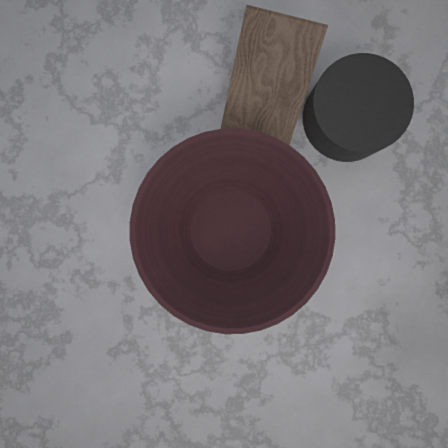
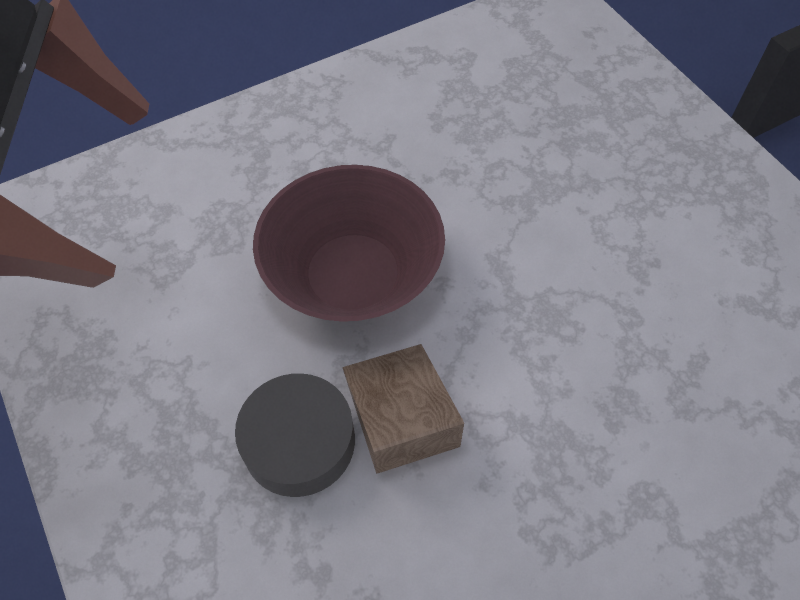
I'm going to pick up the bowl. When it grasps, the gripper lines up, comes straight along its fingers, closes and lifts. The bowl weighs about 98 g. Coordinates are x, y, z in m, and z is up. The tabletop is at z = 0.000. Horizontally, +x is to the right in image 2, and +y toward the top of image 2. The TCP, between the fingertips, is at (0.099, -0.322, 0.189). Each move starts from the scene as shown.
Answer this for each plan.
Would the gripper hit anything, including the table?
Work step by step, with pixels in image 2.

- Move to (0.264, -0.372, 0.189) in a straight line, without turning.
Path of the gripper's tip: (124, 190) to (507, 285)
Height above the table: 0.189 m to 0.189 m
Nothing is in the way.
Answer: No

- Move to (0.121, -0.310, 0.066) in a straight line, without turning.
Path of the gripper's tip: (124, 190) to (231, 308)
Height above the table: 0.189 m to 0.066 m
Nothing is in the way.
Answer: No
